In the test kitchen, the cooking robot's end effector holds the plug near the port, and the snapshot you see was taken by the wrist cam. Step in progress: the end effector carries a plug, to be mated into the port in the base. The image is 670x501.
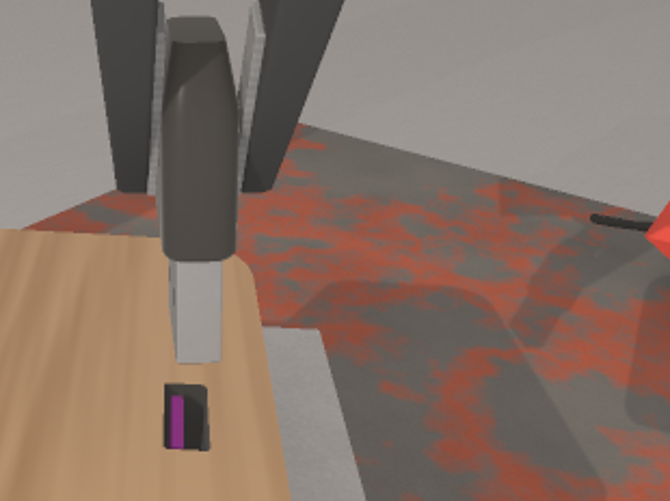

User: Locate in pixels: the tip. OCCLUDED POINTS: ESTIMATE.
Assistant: [193, 334]

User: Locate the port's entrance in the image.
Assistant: [186, 415]

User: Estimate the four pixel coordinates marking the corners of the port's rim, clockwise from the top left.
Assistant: [164, 382], [206, 385], [210, 451], [163, 448]

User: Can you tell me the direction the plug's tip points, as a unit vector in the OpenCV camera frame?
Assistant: [0.02, 0.92, 0.38]

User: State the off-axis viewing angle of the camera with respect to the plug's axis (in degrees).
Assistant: 60°

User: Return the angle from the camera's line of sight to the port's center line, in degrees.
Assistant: 55°

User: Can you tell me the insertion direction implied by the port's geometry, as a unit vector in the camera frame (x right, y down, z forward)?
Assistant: [-0.05, 0.92, 0.39]

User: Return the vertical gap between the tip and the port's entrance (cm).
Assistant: 1.11 cm

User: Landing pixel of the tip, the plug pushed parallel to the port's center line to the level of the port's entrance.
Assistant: [186, 422]

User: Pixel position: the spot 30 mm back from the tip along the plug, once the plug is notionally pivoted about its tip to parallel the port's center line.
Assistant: [217, 53]

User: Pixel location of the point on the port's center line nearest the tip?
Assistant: [193, 327]

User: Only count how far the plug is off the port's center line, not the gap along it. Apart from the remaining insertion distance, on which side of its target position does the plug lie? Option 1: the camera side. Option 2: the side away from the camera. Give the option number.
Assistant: 1

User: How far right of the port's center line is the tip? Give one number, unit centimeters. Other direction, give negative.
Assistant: 0.01

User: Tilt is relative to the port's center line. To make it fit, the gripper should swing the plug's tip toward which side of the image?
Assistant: Left
